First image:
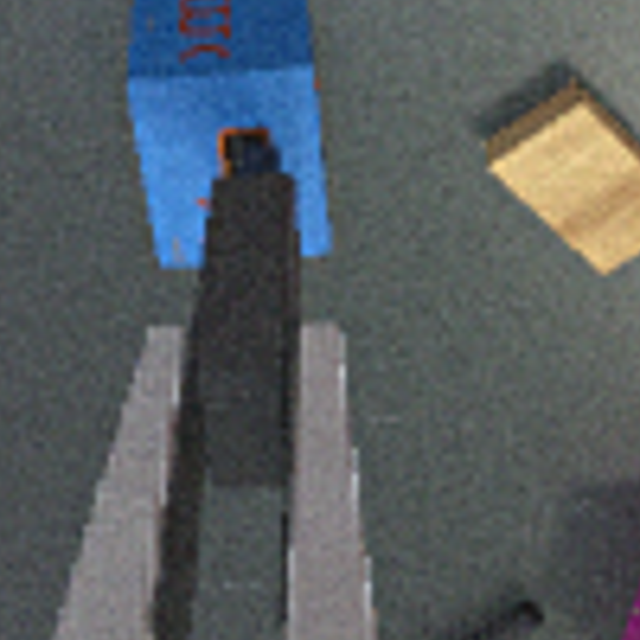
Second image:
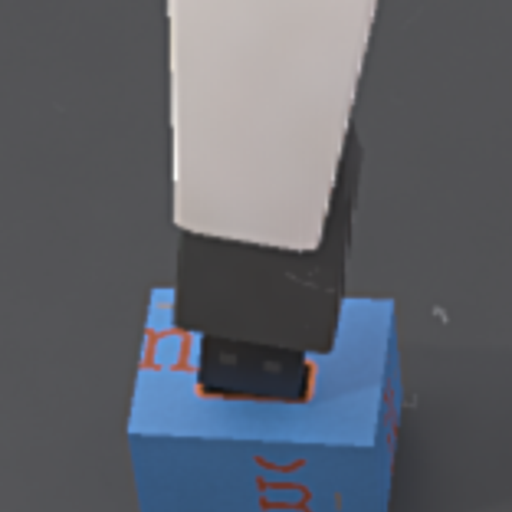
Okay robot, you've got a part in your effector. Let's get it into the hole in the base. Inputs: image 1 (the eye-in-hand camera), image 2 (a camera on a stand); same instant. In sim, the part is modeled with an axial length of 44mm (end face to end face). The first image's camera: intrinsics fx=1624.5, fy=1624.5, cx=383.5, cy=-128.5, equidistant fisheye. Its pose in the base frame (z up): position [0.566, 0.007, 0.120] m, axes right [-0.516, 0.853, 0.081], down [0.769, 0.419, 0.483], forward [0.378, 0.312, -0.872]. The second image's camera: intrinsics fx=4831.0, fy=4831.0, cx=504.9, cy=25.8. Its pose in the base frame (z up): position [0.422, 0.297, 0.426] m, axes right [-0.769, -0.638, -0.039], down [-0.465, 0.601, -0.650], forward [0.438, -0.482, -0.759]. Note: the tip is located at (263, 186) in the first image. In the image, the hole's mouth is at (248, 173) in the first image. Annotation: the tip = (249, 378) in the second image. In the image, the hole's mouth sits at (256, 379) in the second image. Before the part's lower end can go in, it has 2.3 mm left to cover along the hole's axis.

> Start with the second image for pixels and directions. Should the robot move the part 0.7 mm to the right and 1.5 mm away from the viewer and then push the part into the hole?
Not yet. Swing the part's tail end 9 degrees to the left, pivoting on its tip. Twist it 2 degrees anticlockwise, as seen from its tail end. Then make that move, and guide it straight in.
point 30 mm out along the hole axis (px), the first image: (253, 354)
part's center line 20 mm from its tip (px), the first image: (255, 284)
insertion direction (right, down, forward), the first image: [-0.08, -0.48, 0.87]
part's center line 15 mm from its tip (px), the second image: (259, 297)
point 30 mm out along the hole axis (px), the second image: (235, 220)
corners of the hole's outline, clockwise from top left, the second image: (206, 359), (311, 364), (306, 399), (200, 393)
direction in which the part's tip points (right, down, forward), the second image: [-0.11, 0.68, 0.73]
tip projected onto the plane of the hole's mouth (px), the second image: (251, 390)
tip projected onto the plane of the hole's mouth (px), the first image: (262, 174)
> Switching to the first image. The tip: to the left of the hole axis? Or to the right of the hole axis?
right
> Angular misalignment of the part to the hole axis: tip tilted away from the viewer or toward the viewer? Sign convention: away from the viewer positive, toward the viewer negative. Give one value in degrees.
8
